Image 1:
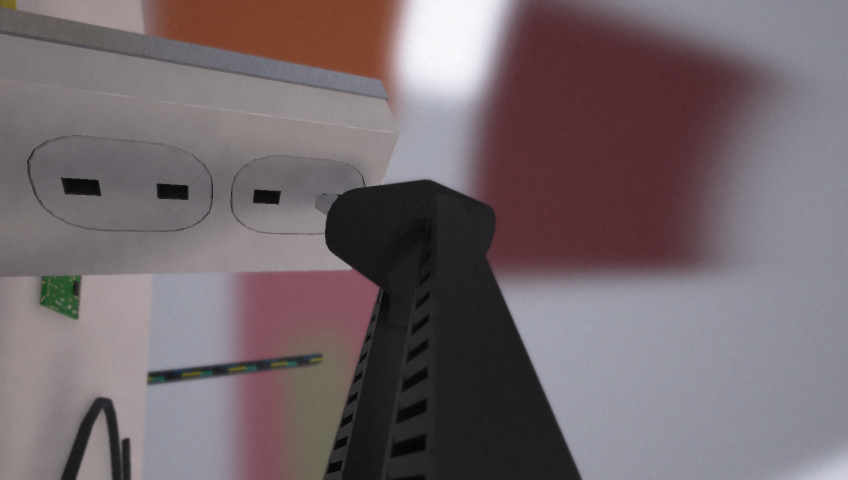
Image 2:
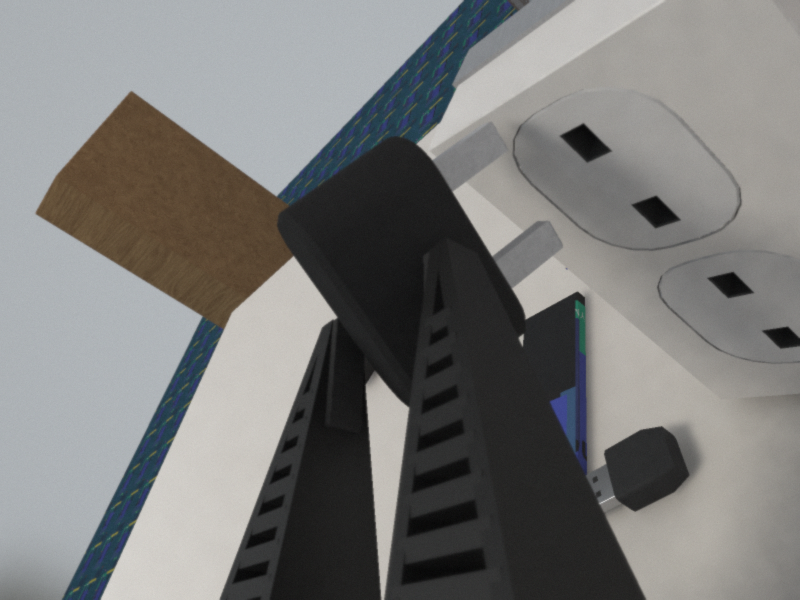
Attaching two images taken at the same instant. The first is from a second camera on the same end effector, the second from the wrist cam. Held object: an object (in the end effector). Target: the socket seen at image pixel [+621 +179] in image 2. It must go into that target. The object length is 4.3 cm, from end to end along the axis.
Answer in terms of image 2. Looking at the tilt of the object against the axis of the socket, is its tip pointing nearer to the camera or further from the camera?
nearer
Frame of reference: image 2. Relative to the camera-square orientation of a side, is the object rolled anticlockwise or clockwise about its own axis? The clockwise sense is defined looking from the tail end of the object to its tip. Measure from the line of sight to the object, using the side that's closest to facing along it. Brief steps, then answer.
Across its tip, its midline runs from (487, 121) to (559, 245)
Square to the camera, that would run from (480, 127) to (568, 244)
So it's rolled about 15° clockwise
=> clockwise
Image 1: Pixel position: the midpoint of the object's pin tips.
(352, 195)
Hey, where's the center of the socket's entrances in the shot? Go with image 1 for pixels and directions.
(300, 198)
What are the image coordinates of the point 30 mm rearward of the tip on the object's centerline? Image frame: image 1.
(414, 230)
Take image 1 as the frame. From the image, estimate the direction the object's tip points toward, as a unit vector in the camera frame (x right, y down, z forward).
[-0.69, -0.39, 0.60]
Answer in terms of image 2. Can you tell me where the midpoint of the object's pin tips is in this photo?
(524, 185)
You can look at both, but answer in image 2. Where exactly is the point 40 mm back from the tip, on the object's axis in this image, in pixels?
(362, 309)
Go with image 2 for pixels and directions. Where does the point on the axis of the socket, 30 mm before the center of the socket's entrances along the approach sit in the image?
(584, 306)
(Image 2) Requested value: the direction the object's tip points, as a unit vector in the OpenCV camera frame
[0.77, -0.60, 0.22]
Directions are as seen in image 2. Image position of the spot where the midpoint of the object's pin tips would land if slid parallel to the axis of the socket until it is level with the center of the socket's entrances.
(536, 153)
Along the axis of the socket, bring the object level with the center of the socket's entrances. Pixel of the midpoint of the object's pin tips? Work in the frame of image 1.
(347, 179)
